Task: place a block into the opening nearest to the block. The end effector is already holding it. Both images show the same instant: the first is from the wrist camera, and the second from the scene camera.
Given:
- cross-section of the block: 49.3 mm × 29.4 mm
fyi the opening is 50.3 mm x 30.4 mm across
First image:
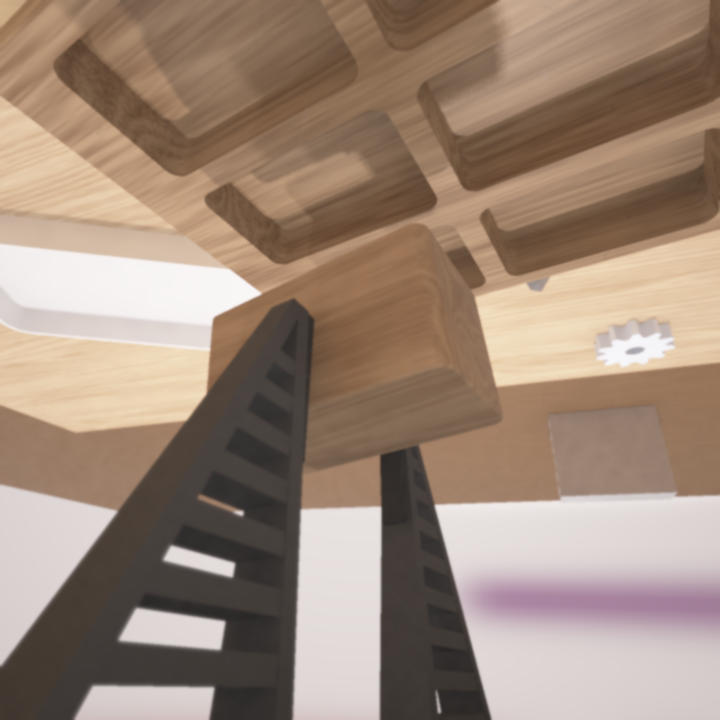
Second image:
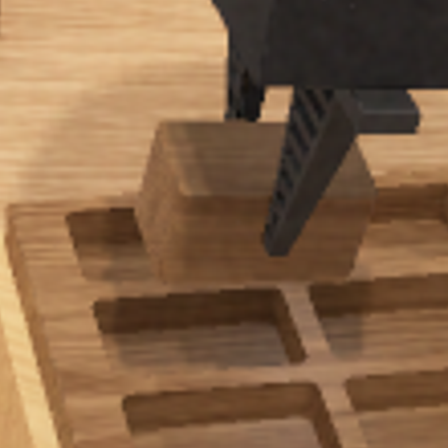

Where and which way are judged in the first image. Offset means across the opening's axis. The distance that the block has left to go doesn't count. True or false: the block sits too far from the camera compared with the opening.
False
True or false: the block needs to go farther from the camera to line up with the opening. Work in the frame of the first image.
True
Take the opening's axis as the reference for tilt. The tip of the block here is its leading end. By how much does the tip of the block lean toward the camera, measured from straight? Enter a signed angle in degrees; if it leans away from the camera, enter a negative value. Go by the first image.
-3°
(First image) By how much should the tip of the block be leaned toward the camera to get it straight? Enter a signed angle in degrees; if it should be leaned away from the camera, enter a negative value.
3°
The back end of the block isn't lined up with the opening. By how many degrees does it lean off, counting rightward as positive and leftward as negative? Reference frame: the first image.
+6°
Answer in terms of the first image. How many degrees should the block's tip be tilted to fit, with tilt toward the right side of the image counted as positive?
6°
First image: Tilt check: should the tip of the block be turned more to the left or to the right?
right
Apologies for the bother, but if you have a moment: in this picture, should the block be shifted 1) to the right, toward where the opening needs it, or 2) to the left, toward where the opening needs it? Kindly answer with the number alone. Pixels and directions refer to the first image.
2
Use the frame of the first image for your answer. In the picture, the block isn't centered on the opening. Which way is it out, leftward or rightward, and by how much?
Rightward, 7.2 mm
